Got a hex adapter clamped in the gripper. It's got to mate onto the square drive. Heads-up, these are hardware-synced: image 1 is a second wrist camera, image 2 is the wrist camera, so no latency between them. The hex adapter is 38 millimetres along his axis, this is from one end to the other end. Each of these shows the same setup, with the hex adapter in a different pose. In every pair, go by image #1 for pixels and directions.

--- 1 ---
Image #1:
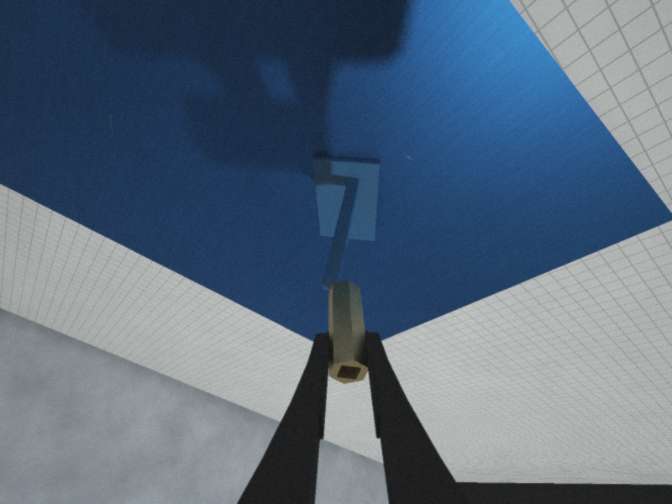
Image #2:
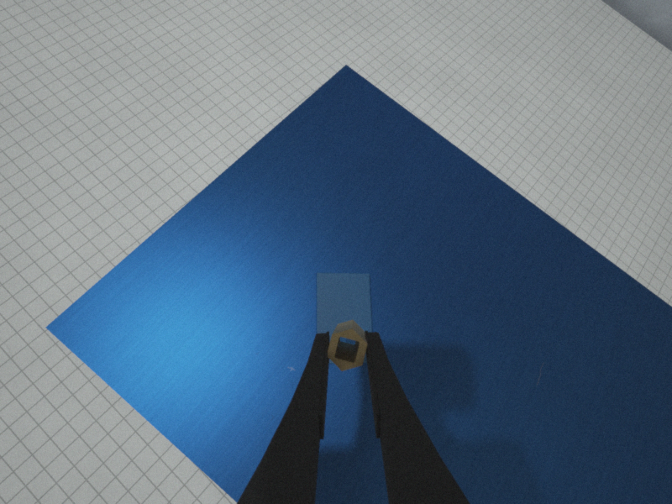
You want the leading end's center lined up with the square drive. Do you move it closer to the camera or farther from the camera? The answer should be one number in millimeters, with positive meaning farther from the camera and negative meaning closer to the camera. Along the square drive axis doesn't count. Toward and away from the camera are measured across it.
+1
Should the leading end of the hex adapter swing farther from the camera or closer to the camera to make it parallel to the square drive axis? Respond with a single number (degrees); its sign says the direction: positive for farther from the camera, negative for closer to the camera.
-12
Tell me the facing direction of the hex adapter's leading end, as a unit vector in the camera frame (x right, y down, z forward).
[-0.03, -0.59, 0.80]

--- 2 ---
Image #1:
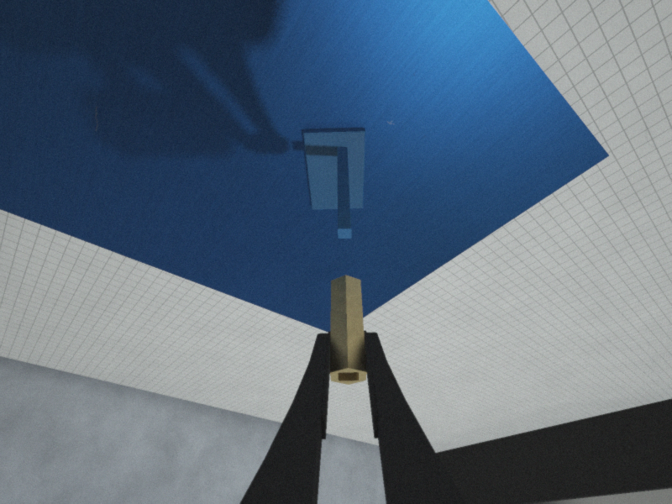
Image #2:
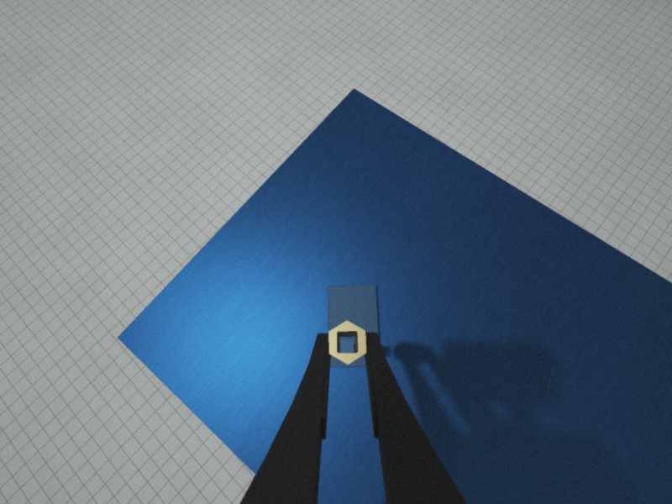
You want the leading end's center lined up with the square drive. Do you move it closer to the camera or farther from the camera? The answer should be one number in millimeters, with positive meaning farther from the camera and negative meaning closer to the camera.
0
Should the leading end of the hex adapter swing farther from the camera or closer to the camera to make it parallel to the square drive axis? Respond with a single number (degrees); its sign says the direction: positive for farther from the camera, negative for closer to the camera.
0
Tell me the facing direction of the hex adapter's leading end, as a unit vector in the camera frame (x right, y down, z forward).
[-0.01, -0.72, 0.69]

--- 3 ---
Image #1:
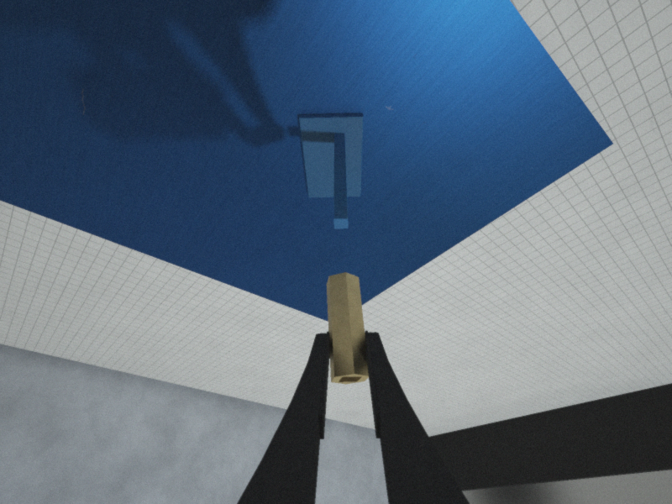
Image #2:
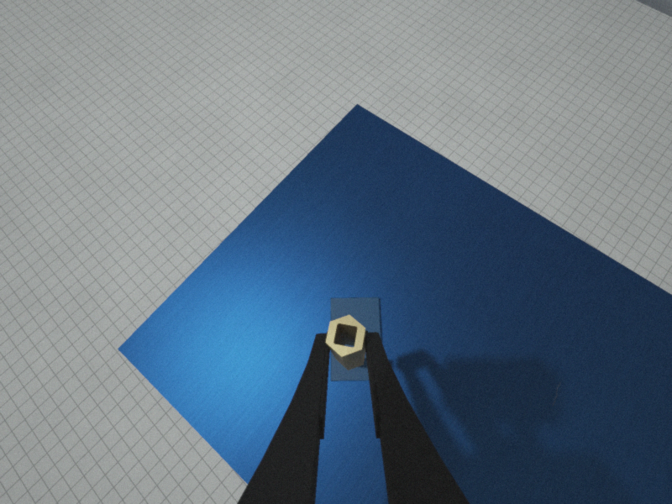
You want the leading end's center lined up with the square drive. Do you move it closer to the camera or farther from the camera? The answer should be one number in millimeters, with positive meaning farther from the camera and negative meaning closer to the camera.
-1
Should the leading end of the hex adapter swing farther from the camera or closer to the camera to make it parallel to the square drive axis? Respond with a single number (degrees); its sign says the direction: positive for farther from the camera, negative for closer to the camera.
+6
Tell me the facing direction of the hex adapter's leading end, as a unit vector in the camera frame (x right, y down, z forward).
[-0.07, -0.82, 0.57]
